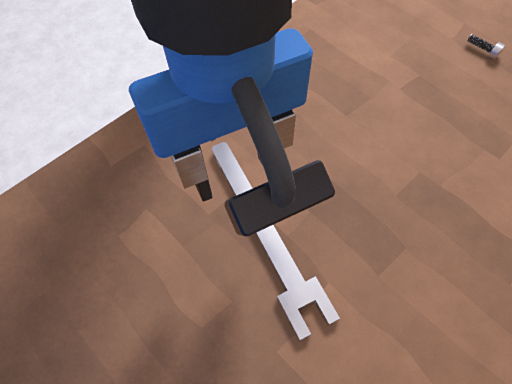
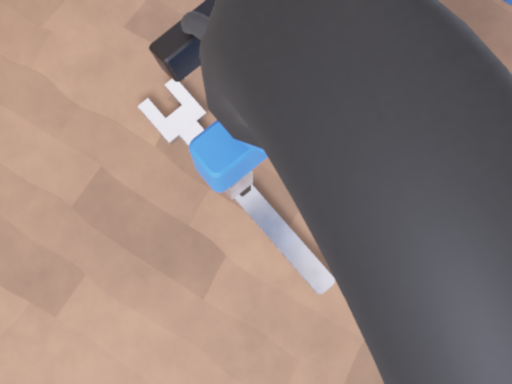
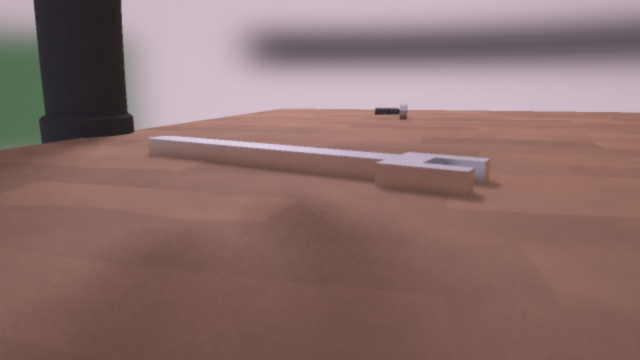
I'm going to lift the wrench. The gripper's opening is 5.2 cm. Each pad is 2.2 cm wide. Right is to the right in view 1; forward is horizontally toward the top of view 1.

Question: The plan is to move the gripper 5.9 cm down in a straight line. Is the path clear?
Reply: Yes.
